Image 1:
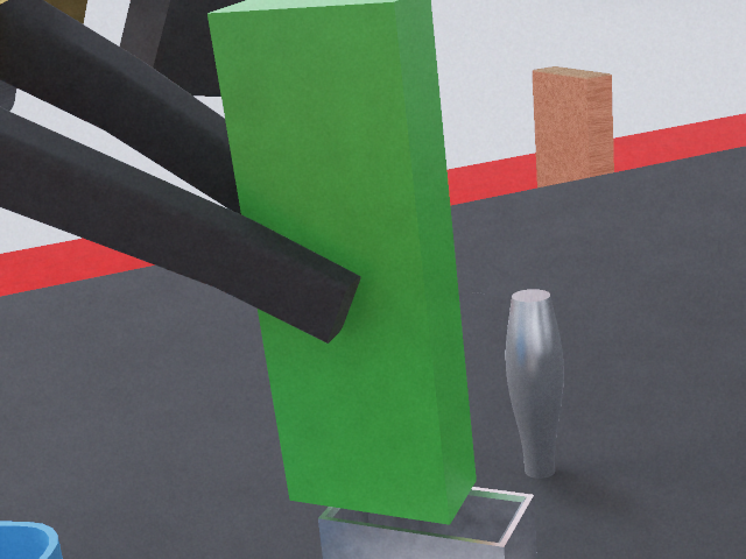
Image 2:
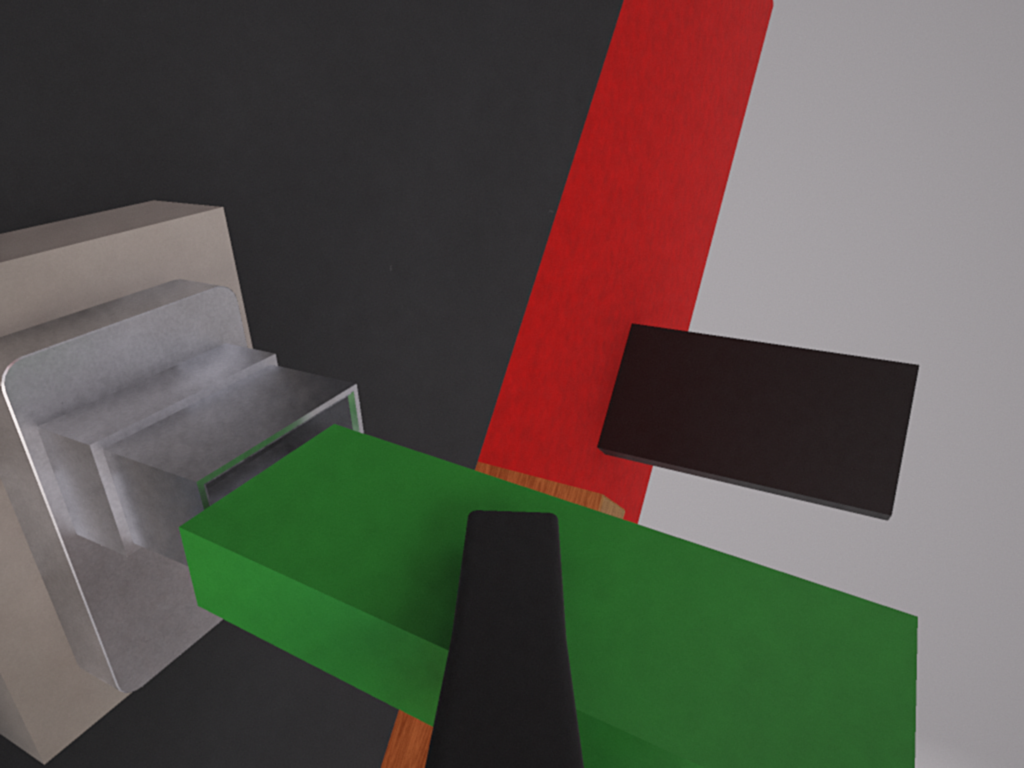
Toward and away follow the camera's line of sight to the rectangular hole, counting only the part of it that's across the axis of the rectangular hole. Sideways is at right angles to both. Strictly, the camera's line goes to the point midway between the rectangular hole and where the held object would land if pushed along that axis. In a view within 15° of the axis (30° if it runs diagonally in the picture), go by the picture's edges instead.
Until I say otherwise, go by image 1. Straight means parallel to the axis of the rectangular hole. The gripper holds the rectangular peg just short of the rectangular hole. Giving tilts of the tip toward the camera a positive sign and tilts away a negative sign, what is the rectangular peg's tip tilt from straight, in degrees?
-3.6°

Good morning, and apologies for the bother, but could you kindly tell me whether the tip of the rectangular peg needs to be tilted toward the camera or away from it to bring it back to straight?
Toward

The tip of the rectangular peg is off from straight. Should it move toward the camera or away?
toward

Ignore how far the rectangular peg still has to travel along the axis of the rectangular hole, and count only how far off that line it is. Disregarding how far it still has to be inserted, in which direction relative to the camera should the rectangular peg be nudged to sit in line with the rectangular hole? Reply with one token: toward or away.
toward

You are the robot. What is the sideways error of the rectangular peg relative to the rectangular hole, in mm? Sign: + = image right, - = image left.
-9.4 mm
